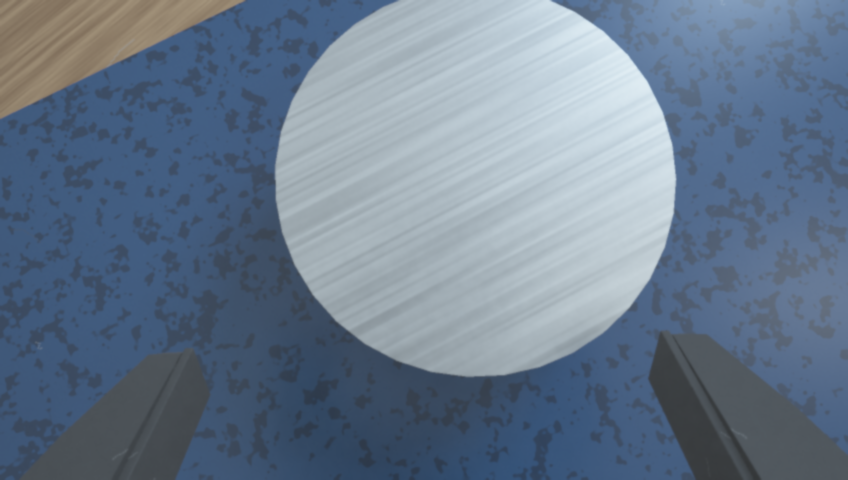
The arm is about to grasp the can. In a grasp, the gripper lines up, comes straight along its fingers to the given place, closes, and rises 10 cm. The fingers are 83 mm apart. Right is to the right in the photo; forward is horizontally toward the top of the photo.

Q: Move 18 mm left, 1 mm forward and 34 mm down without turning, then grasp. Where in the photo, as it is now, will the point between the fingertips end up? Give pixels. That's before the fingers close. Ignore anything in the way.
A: (356, 343)

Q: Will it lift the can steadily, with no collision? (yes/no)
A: no

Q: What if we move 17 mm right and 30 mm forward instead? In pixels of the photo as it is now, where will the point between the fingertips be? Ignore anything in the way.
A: (517, 201)

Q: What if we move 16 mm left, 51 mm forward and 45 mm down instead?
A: (371, 161)

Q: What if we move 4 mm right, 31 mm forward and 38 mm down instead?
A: (445, 228)
